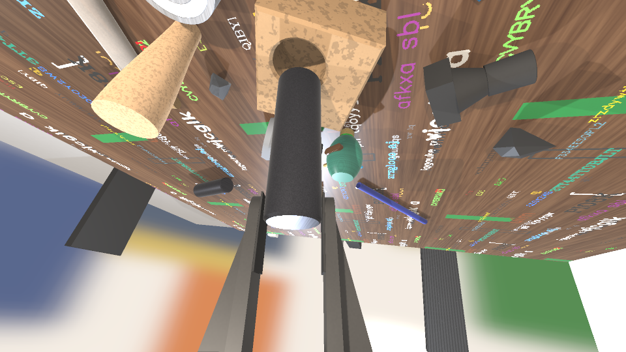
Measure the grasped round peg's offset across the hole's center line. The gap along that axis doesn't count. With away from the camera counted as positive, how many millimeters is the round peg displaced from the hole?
6.7 mm
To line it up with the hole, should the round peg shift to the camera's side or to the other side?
the camera's side
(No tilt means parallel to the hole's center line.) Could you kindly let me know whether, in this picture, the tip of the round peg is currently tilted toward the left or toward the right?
The tip is tilted toward the left.
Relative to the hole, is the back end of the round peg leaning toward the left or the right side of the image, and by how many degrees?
Toward the right side, 8 degrees
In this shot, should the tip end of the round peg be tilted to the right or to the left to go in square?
It should be tilted to the right.
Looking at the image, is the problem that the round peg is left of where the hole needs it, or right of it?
It's right of it.
